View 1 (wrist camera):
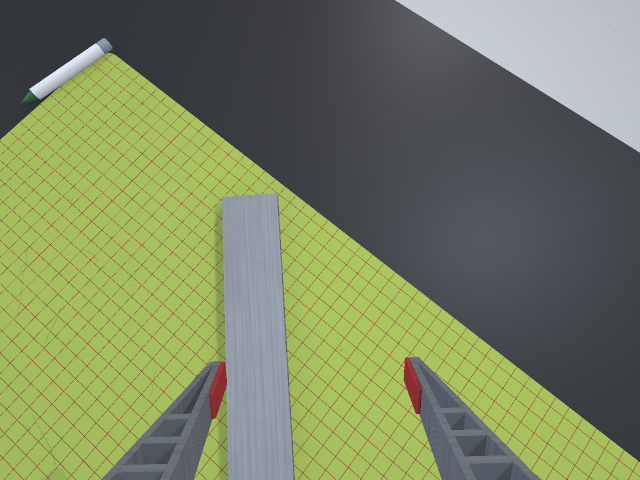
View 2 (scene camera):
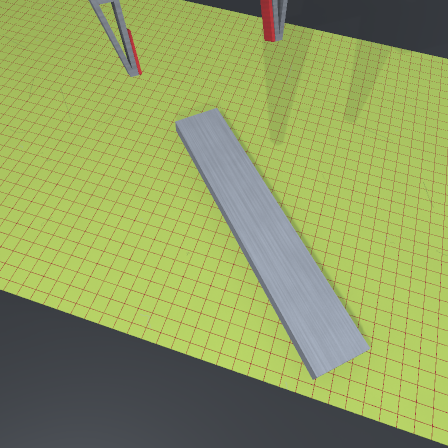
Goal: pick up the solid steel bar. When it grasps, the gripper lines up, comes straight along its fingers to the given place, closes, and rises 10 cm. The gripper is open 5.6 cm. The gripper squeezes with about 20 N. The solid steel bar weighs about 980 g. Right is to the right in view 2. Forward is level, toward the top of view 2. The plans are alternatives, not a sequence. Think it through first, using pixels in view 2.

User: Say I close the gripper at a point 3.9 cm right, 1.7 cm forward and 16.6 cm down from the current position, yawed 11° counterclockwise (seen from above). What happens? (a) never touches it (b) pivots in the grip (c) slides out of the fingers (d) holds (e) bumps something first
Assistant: Open fingertips: (229, 237) and (285, 205)
Their height above the table: 0.7 cm
Way in: clear.
The fingers overlap it by 0.8 cm from their tips.
Width at the pads: 4.3 cm
Once gripped, the pads press on it about 10° from head-on.
Weight: about 980 g
Center of mass: (257, 221)
The pads can hold that.
Answer: d

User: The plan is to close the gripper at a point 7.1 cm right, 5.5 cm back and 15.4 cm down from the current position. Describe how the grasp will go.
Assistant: Open fingertips: (274, 318) and (345, 289)
Their height above the table: 1.9 cm
Way in: clear.
Between the pads: nothing. They close 0.6 cm short of it.
Answer: The fingers miss it, and close on air.

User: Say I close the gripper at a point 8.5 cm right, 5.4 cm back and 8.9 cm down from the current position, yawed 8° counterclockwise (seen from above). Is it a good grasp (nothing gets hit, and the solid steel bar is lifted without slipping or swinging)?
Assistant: Open fingertips: (322, 290) and (401, 242)
Their height above the table: 8.5 cm
Way in: clear.
Between the pads: nothing. They close 8.1 cm short of it.
Answer: No
